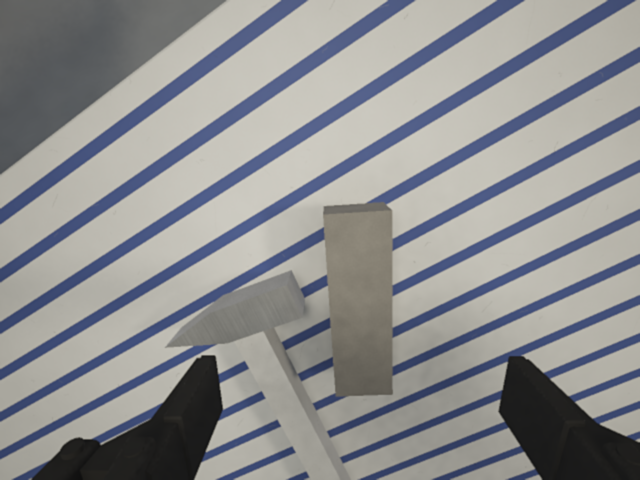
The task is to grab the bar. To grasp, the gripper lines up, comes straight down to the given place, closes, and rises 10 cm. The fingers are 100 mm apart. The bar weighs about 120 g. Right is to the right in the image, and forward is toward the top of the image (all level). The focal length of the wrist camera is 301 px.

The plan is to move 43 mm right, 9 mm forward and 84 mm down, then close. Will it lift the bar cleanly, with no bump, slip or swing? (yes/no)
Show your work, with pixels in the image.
Open fingertips: [334, 271] and [500, 270]
Their height above the table: 20 mm
Way in: a finger hits the bar at [328, 294].
Answer: no
